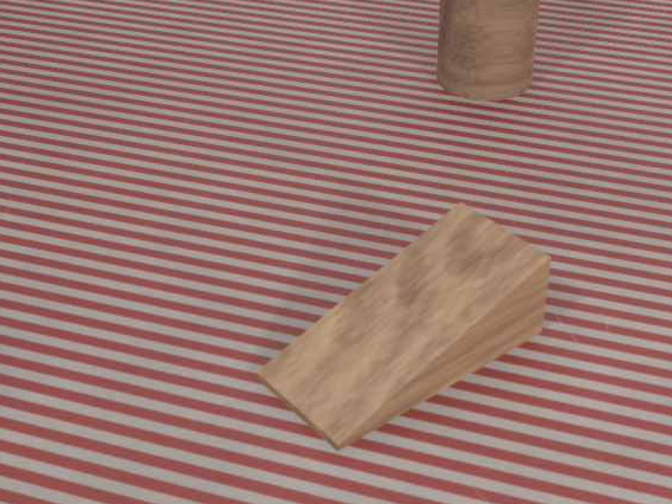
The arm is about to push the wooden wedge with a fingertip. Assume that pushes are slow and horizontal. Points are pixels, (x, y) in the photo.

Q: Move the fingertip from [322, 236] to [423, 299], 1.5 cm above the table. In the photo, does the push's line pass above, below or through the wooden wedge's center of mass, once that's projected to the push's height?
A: Through it

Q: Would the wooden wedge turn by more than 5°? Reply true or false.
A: false
